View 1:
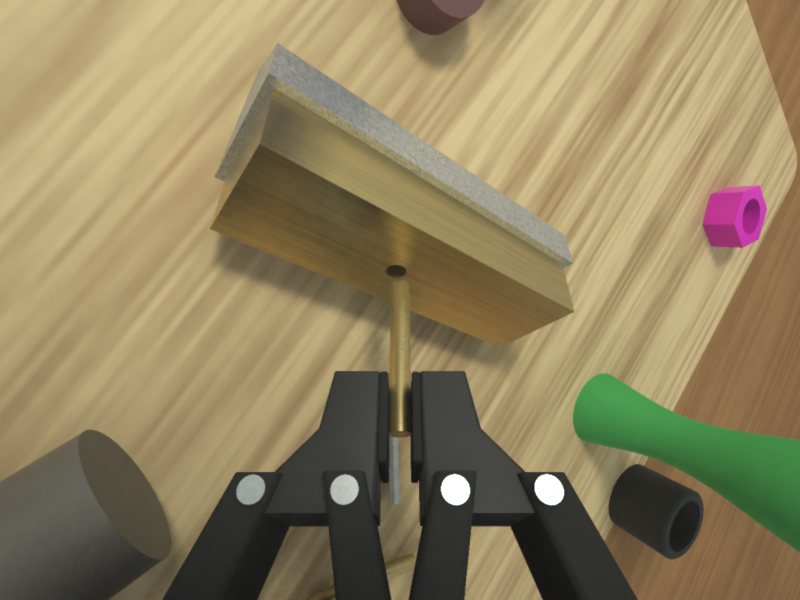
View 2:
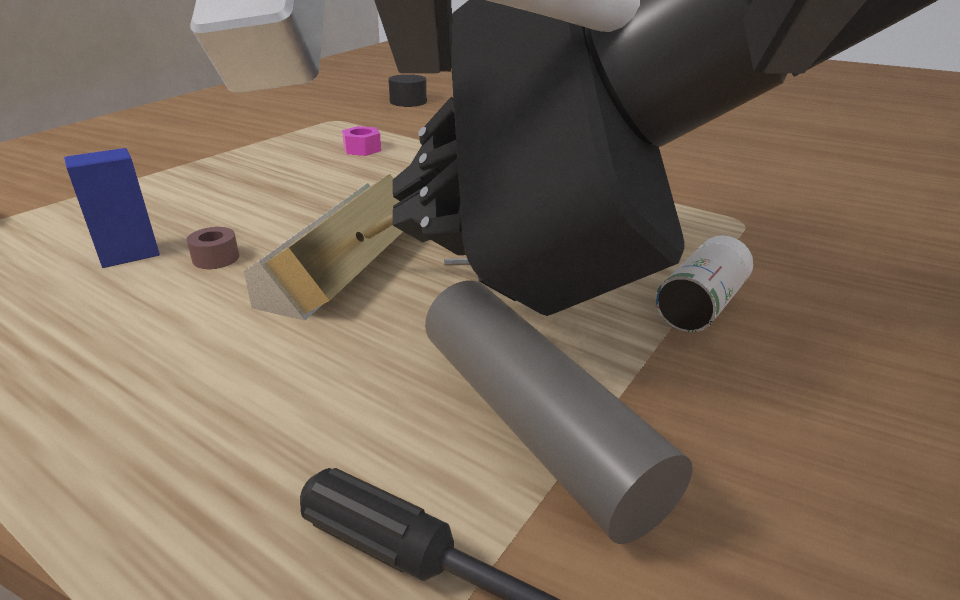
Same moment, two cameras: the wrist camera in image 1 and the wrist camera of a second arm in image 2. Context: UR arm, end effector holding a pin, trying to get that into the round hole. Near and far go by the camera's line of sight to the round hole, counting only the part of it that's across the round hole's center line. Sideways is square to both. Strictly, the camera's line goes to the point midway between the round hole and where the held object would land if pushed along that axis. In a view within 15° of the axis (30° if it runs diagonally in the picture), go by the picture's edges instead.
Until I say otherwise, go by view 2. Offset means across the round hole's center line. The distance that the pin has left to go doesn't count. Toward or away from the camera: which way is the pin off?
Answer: Away from the camera
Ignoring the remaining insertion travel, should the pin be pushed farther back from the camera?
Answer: No.
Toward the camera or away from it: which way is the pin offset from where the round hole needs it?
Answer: Away
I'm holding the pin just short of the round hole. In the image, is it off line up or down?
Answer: down
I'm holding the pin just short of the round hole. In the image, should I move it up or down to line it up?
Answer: up
